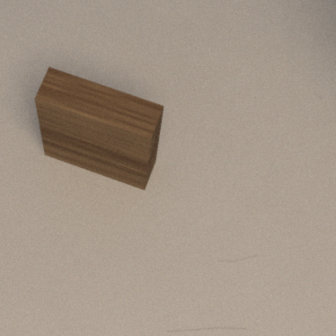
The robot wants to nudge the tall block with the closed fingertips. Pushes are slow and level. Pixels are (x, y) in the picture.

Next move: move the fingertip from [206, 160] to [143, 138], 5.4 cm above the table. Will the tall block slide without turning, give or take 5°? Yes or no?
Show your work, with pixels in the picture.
In the picture, it goes mostly left.
The center of mass is at [99, 132]. Projected to the push's height, it's at [99, 123].
The push's line passes through the center of mass.
Pushing left, through the center of mass, slides it with almost no turn.
Answer: Yes
